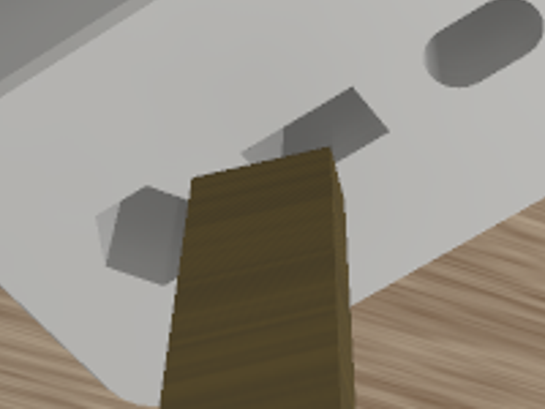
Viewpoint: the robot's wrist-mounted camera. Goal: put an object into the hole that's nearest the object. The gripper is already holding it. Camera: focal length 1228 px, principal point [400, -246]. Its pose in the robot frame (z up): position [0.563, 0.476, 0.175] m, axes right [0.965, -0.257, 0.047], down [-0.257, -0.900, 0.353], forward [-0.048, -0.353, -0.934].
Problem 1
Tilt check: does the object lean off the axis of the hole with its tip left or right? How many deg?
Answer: Left, 1°
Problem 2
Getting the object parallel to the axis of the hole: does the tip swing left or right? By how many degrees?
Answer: Right, 1°
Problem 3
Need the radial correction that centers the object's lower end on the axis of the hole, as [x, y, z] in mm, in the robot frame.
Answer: [3.9, -4.4, 0.0]
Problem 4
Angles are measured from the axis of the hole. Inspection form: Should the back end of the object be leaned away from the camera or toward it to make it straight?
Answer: The back end should be leaned 5° away from the camera.
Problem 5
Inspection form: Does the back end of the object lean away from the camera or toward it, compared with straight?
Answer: The back end leans 5° toward the camera.
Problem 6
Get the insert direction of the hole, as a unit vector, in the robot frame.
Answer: [0.00, 0.00, -1.00]
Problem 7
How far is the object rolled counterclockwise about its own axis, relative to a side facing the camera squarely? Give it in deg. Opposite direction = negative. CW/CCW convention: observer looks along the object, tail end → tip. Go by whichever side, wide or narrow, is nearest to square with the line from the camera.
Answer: 16
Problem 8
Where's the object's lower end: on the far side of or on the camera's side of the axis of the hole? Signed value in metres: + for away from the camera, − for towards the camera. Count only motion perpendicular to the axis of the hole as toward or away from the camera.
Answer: -0.003
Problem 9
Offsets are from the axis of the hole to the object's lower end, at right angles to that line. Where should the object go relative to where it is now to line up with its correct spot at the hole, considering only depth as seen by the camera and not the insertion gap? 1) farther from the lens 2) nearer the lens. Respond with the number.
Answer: 1
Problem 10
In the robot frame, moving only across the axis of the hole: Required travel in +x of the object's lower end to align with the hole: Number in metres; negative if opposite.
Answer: 0.004
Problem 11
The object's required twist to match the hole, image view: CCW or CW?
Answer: CCW
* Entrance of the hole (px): [315, 142]
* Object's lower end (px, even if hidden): [269, 184]
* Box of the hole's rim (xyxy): [240, 86, 390, 196]
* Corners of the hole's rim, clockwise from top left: [240, 152], [352, 86], [390, 131], [279, 196]
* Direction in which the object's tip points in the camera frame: [-0.08, -0.27, 0.96]
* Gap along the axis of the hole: 0.011 m
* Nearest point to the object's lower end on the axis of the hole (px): [313, 205]
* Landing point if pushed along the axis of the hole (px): [273, 121]
